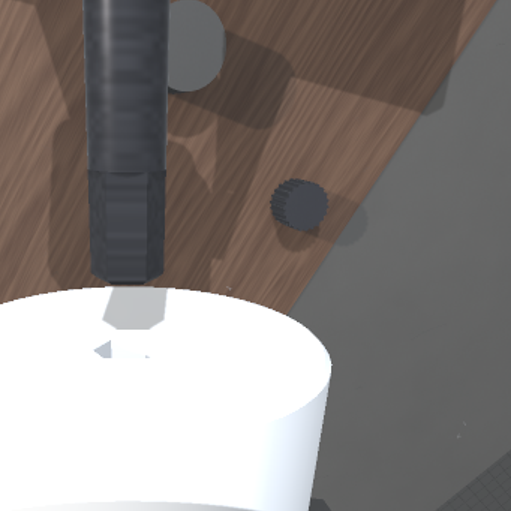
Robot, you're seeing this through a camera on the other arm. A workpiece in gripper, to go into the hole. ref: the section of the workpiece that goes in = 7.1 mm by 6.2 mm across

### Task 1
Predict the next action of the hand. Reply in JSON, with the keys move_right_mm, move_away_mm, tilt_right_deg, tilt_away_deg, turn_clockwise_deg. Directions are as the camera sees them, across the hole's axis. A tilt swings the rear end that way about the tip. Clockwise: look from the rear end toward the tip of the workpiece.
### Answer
{"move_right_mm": 0.1, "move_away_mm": 0.1, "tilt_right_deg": 0, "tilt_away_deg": 0, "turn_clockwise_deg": 0}
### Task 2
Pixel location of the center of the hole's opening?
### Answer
(128,343)
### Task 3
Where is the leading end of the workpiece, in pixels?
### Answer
(127,277)
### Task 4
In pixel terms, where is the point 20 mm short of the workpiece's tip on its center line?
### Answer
(126,40)
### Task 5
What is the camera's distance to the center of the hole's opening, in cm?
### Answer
6.2 cm
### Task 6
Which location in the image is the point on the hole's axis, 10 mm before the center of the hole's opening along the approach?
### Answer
(128,245)
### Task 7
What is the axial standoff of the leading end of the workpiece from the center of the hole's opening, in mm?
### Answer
7.0 mm
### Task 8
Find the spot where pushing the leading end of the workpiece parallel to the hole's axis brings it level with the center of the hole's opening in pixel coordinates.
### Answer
(127,343)
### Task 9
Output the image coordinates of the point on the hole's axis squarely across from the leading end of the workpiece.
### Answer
(128,276)
